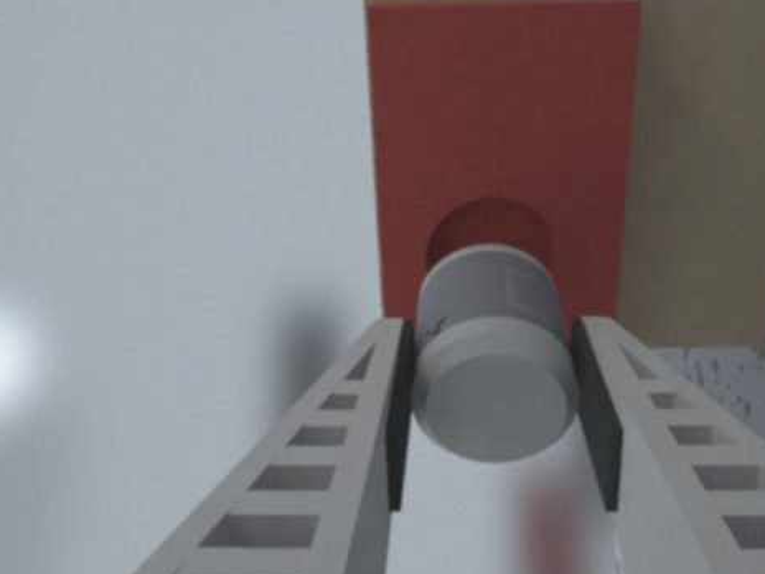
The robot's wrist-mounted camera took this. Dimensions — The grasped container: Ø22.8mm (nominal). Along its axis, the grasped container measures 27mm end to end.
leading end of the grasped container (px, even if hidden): (487, 298)
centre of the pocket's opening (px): (492, 259)
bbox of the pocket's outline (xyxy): [426, 197, 558, 318]
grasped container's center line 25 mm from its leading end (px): (494, 399)
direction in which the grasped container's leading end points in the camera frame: [0.02, -0.46, 0.89]
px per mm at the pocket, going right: 5.6
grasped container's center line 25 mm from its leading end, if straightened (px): (499, 384)
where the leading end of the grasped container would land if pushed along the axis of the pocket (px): (484, 270)
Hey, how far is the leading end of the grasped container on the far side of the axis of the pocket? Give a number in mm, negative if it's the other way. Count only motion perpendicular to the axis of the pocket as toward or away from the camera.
+1.9
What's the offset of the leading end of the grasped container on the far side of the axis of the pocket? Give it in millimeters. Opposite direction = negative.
+1.9
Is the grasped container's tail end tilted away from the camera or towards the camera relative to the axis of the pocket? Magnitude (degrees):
away, 5.3°
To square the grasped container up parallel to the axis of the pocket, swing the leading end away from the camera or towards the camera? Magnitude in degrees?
away, 5.3°
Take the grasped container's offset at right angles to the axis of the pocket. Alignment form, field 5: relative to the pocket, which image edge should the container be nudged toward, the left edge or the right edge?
Right edge
